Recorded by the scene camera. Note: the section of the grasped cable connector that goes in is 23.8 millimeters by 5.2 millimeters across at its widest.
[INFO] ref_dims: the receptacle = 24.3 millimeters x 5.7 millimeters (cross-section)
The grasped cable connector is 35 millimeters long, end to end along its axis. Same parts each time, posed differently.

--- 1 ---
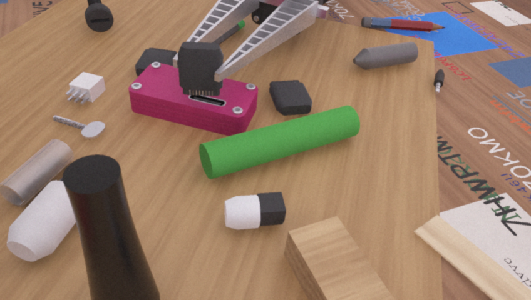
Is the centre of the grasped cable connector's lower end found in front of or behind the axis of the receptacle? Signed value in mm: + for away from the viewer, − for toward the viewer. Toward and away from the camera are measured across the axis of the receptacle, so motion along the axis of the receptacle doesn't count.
-3
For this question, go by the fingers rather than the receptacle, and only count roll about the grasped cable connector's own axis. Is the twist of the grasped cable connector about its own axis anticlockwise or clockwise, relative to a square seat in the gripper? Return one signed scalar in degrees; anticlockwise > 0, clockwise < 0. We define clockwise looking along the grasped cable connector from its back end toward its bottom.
27
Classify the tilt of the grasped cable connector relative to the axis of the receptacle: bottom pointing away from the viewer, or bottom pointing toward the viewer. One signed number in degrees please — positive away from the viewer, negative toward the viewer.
0
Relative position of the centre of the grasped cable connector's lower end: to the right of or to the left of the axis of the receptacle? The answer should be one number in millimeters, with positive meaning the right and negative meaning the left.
-4
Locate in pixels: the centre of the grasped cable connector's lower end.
(201,93)

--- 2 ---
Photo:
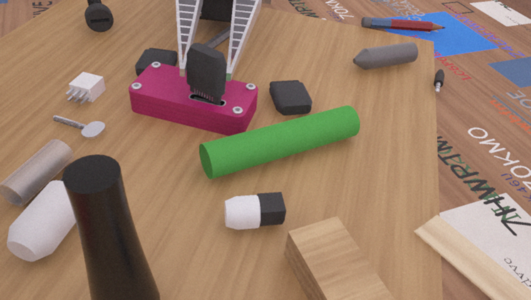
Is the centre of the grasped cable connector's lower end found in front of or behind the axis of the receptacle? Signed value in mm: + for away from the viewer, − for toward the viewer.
2
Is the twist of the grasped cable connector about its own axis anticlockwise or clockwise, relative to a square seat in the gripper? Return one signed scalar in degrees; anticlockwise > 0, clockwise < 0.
-30
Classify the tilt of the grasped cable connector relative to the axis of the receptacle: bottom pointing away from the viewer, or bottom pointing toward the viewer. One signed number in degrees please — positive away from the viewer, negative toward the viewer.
1
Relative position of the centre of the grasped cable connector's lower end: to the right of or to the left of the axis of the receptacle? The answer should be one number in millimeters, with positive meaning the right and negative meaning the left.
-1
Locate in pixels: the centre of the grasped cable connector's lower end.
(205,95)

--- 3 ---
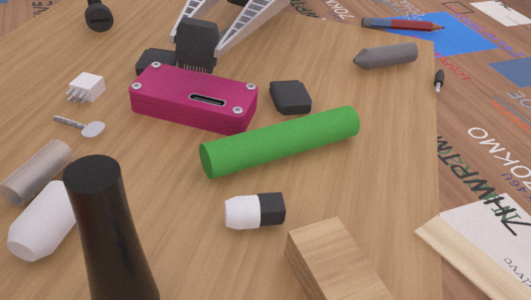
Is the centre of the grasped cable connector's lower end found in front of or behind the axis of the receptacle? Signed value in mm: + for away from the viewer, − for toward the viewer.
18
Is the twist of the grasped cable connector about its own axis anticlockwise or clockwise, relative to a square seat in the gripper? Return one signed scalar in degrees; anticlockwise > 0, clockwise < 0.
12
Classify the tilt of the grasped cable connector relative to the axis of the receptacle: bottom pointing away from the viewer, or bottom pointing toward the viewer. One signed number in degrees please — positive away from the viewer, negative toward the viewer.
2
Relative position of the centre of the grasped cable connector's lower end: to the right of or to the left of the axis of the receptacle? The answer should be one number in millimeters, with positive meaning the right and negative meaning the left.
-8
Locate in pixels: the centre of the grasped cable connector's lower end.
(195,69)

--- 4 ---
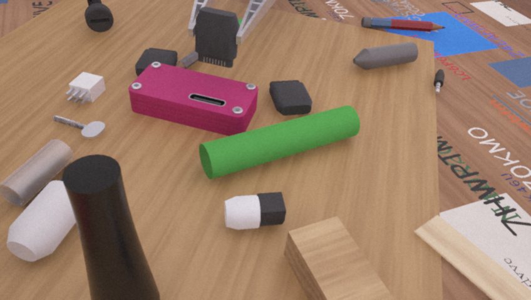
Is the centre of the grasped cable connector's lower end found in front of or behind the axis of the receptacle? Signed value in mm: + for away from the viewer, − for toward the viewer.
14
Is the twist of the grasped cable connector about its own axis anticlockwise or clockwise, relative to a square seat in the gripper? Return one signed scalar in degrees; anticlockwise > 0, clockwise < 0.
-5
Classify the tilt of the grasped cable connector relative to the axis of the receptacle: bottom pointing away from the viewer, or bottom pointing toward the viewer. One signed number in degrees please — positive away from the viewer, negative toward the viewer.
-6
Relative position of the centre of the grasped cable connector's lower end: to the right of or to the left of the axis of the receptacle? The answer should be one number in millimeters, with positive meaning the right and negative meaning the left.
5
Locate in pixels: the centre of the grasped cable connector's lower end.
(215,63)

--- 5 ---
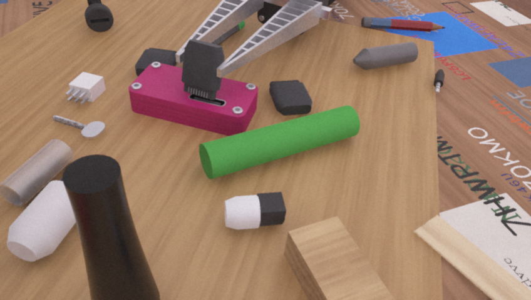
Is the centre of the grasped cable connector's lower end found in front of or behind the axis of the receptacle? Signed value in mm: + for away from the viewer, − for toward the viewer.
2
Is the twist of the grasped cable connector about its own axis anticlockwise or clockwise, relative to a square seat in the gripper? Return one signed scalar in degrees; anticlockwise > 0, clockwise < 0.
-1
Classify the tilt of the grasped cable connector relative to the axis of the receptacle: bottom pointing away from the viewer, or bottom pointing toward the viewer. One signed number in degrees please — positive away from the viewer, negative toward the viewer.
-18
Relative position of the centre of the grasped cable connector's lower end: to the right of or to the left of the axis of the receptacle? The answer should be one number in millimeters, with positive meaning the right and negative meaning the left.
-5
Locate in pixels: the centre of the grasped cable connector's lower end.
(199,95)

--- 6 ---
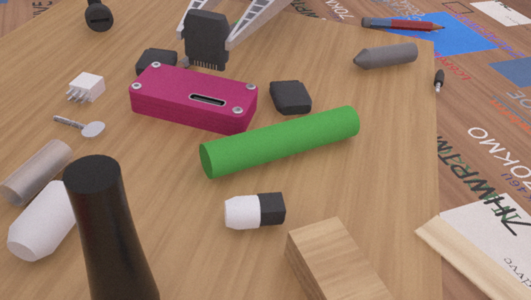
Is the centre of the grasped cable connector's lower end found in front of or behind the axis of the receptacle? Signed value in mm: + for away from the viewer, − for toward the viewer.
0
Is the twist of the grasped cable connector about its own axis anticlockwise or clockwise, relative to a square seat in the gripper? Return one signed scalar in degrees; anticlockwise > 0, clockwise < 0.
0
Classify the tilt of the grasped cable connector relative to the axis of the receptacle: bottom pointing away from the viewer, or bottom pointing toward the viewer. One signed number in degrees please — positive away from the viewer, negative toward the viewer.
0
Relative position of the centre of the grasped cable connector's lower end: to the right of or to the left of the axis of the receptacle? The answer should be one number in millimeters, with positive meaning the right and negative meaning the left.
0
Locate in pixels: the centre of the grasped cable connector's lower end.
(207,66)
